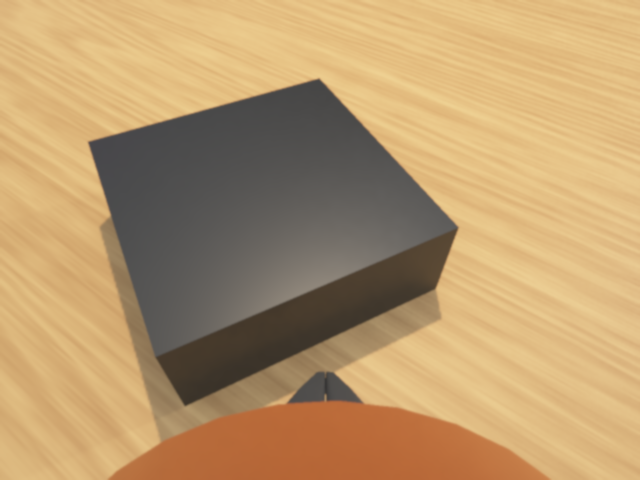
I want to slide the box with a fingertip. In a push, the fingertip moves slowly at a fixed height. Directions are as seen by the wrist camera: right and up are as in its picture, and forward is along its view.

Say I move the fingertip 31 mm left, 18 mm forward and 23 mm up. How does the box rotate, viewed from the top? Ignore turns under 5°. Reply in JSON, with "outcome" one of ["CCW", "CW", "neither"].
{"outcome": "CW"}

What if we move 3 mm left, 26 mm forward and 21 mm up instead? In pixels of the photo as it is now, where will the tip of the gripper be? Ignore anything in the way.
(318, 305)
